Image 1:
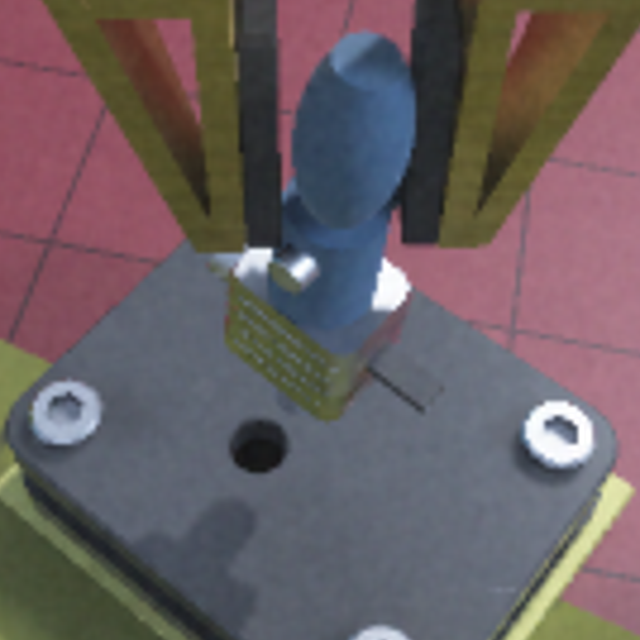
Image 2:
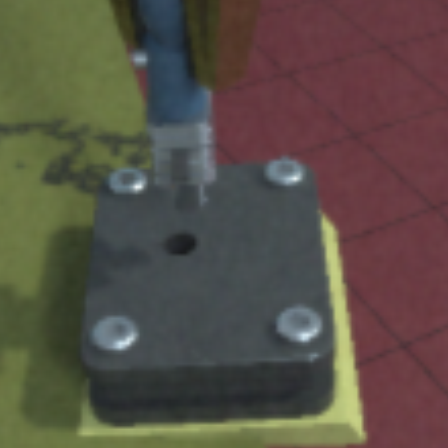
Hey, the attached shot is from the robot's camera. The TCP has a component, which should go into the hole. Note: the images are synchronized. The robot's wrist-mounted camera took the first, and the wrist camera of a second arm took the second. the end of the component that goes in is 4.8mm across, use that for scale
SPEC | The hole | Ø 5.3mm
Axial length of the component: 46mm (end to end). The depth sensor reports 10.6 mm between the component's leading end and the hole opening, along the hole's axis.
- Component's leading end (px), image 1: [299, 390]
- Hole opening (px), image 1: [257, 445]
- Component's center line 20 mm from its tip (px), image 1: [322, 279]
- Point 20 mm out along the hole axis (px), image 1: [251, 334]
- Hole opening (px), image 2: [179, 243]
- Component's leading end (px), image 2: [189, 201]
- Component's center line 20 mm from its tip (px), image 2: [178, 100]
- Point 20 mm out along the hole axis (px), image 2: [168, 141]
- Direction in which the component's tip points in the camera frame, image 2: [0.07, 0.71, 0.70]
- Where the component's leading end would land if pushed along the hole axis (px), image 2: [194, 254]
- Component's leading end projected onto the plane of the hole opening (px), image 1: [299, 445]

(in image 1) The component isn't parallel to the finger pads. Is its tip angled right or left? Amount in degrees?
5 degrees left

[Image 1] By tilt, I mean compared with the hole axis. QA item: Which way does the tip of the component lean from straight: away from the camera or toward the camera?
The tip leans 5° away from the camera.

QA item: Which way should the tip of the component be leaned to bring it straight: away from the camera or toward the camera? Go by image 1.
The tip should be leaned 5° toward the camera.

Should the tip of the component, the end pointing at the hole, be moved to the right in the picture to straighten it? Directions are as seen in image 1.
Yes

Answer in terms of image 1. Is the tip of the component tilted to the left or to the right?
The tip is tilted to the left.

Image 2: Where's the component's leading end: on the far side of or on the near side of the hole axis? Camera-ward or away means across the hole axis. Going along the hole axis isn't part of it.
Near side

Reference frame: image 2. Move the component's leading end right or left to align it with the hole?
Left

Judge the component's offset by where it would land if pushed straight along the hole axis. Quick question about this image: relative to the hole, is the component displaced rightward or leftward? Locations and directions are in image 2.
It's displaced rightward.
